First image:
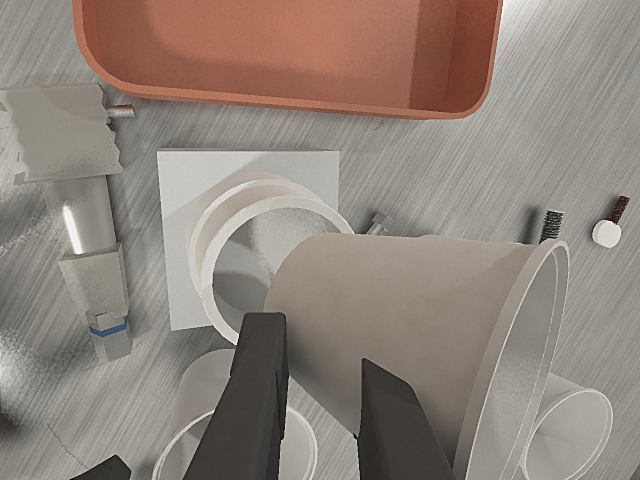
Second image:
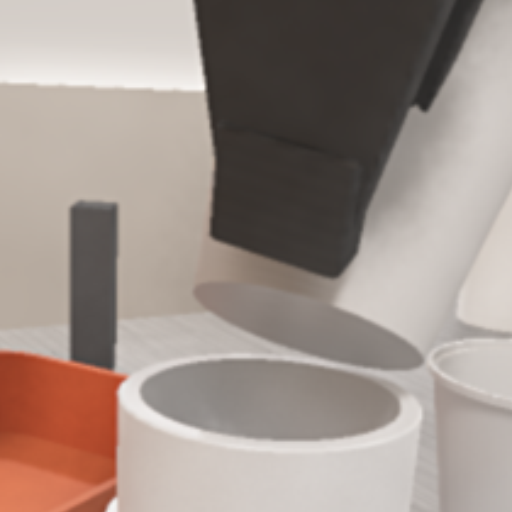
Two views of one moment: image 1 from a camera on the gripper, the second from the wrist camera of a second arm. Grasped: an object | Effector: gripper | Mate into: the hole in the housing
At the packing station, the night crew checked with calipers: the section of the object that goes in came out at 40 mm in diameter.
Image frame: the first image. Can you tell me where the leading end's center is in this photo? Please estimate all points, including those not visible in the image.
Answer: (315, 301)
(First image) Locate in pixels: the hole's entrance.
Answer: (286, 278)
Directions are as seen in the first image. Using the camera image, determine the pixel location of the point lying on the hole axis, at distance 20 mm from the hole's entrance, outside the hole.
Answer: (307, 305)
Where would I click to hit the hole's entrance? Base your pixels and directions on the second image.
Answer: (270, 394)
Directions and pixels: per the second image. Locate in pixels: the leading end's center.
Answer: (307, 329)
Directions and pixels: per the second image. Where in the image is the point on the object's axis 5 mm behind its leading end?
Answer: (316, 300)
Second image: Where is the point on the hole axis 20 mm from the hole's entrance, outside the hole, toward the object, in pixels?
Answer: (278, 275)
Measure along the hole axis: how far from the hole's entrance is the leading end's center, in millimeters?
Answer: 10.8 mm
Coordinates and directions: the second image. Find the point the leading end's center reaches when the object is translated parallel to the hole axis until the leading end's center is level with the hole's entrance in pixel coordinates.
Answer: (301, 390)
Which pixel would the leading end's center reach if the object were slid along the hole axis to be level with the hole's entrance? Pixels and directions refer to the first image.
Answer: (303, 287)
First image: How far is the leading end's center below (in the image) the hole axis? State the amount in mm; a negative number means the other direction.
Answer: 3.5
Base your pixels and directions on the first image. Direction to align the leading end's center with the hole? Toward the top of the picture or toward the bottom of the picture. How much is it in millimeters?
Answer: up, 3.5 mm
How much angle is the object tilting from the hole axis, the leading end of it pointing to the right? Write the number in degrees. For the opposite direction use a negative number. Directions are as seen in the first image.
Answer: -30
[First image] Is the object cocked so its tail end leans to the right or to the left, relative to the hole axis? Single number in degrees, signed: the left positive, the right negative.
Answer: -30
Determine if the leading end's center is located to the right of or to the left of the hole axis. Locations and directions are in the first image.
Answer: right
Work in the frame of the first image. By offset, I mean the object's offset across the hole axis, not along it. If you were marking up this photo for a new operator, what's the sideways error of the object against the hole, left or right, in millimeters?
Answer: Right, 5.3 mm
